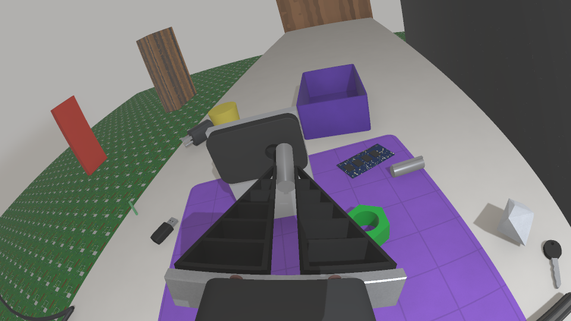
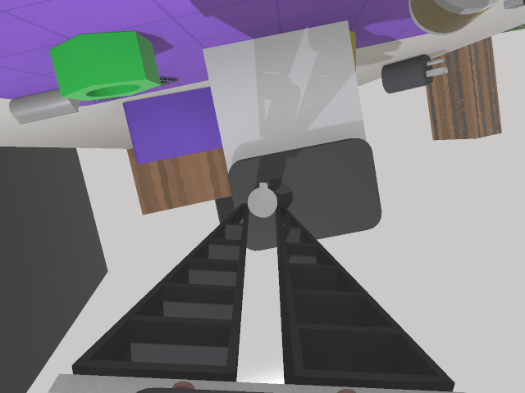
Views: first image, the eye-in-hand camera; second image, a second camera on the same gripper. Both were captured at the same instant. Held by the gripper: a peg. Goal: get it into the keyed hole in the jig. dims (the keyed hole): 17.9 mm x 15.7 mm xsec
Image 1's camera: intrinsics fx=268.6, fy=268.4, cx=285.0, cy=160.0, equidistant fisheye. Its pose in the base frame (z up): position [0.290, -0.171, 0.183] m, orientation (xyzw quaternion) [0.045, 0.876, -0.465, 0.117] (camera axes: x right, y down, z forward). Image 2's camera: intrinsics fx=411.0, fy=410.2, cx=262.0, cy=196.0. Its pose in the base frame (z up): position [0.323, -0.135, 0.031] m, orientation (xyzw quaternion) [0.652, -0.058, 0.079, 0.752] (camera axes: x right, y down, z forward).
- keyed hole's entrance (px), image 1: [274, 152]
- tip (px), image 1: [284, 149]
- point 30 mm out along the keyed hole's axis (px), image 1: [273, 173]
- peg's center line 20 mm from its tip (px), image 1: [285, 166]
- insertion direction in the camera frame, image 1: [0.00, -0.56, 0.83]
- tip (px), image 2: [263, 205]
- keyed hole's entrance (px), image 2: [278, 196]
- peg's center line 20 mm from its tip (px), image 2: [263, 204]
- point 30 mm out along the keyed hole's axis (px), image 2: [282, 205]
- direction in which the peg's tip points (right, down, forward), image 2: [0.02, 0.06, 1.00]
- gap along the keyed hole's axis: 2.9 mm
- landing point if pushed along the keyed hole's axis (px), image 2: [263, 204]
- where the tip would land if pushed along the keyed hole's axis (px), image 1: [284, 147]
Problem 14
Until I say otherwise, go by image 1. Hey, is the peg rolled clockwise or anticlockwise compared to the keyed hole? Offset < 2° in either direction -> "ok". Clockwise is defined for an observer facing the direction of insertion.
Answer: clockwise
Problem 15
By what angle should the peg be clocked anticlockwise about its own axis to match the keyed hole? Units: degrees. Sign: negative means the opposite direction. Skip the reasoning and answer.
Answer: 14
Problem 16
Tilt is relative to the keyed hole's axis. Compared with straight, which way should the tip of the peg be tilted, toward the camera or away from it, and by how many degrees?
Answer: Away from the camera, 11°
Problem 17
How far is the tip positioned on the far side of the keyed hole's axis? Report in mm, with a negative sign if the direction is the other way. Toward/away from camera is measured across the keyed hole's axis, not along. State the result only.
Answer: -5.3
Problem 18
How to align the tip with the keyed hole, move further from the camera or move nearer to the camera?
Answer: further
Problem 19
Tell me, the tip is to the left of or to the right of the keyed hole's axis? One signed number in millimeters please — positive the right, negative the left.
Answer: 8.0
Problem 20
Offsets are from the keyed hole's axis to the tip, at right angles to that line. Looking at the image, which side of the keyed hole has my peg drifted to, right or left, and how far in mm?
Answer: Right, 8.0 mm
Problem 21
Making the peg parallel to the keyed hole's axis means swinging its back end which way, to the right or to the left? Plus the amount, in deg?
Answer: 3° left
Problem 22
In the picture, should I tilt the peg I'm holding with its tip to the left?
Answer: No
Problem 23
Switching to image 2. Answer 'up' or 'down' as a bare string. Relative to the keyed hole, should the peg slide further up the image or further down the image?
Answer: up
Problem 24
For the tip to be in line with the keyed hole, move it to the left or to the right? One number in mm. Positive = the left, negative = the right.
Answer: -8.5
